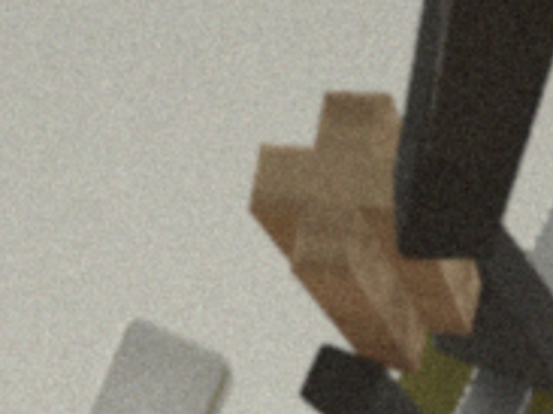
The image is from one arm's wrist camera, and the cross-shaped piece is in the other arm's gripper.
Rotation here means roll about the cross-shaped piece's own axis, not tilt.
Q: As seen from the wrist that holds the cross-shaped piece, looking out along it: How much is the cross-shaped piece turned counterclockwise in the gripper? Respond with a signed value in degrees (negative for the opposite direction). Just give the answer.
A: -13.6
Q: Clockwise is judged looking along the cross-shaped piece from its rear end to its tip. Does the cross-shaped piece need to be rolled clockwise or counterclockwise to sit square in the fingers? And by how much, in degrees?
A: counterclockwise, 13.6 degrees
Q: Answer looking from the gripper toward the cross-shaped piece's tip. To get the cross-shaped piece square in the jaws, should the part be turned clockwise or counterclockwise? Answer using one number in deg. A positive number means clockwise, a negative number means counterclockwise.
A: -13.6
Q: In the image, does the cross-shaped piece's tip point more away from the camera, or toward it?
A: toward
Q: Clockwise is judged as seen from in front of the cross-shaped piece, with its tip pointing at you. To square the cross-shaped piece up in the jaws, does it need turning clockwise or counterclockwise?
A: clockwise
